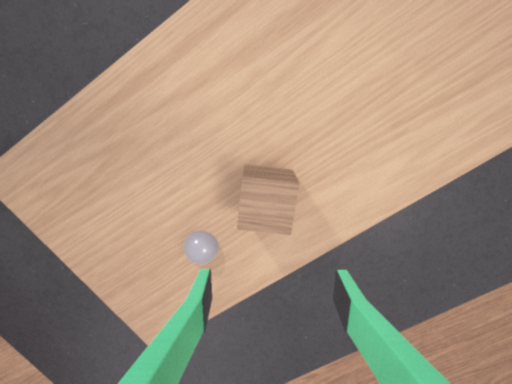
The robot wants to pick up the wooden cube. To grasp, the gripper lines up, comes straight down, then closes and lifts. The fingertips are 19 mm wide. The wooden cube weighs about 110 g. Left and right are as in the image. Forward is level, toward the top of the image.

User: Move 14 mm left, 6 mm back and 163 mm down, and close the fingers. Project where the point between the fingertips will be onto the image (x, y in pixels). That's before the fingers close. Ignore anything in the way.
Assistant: (251, 197)

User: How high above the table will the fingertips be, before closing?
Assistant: 35 mm

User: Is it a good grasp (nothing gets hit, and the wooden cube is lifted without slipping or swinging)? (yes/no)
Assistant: no

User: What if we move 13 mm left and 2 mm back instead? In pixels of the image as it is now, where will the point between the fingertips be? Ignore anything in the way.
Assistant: (248, 287)

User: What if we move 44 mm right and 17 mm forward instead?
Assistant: (357, 256)

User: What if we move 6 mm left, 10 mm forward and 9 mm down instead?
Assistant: (262, 260)

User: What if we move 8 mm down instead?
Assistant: (272, 276)

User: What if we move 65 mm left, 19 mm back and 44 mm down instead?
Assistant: (178, 269)

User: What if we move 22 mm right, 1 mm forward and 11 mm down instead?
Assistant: (310, 271)

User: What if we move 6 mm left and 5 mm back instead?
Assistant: (261, 292)

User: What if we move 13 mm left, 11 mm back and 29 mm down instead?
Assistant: (249, 271)
